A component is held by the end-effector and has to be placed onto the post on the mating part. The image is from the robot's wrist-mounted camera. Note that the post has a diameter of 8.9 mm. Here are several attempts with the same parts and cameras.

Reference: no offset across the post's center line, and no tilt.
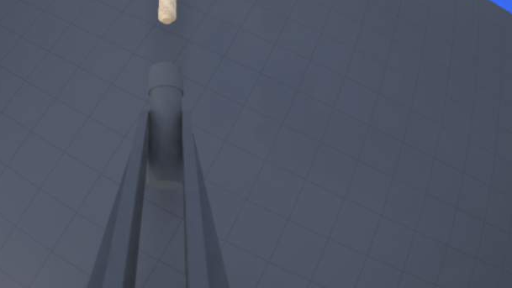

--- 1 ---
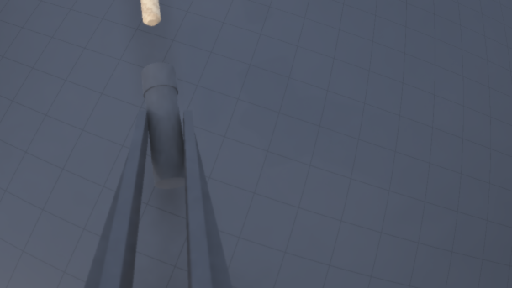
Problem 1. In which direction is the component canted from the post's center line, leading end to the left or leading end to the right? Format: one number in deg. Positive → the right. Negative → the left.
1

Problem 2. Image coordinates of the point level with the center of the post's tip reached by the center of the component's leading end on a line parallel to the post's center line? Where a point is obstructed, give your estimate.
(152, 27)

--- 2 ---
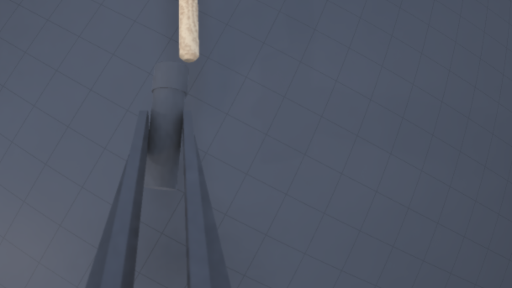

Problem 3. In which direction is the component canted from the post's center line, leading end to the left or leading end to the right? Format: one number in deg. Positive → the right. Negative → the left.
5

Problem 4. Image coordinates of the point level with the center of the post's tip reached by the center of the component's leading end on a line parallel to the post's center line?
(172, 61)

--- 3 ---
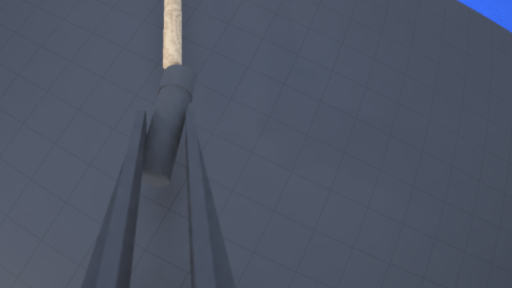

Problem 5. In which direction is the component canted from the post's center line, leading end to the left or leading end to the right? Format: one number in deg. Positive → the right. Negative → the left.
12

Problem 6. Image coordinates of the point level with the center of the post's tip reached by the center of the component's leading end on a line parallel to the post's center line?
(180, 71)

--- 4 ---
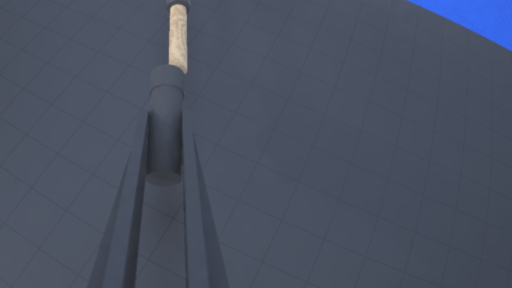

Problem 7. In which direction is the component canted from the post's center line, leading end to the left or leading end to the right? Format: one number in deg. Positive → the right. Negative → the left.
1

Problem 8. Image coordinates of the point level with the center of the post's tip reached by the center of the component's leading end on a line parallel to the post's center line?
(167, 72)

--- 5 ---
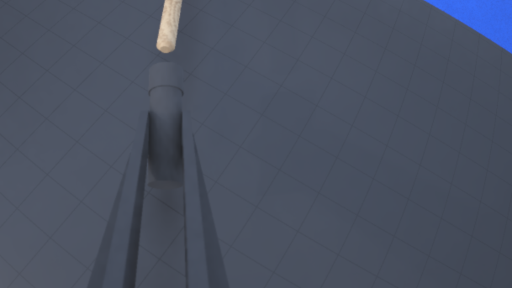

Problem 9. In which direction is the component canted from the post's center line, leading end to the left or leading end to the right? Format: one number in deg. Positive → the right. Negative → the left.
-7

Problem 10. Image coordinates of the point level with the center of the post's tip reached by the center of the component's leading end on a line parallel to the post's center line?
(169, 50)

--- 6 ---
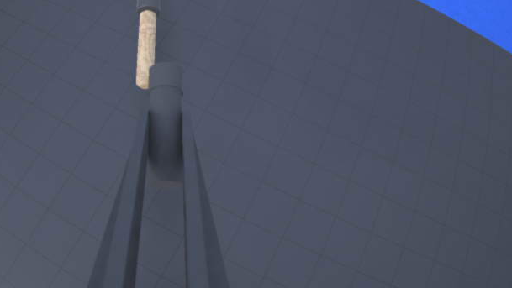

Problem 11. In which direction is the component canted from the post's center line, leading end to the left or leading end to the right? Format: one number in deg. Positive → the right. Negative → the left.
0

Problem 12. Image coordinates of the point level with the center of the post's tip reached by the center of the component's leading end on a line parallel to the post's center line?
(165, 69)

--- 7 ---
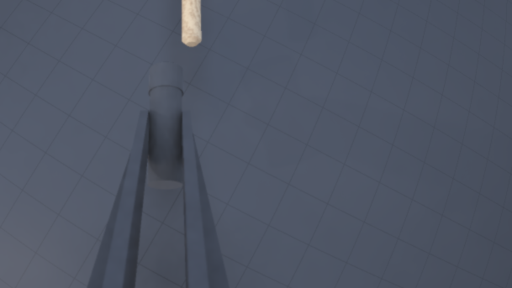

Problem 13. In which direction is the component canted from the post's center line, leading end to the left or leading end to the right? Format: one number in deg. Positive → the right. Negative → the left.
0

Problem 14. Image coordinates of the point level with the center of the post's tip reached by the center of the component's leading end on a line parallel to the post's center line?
(166, 50)
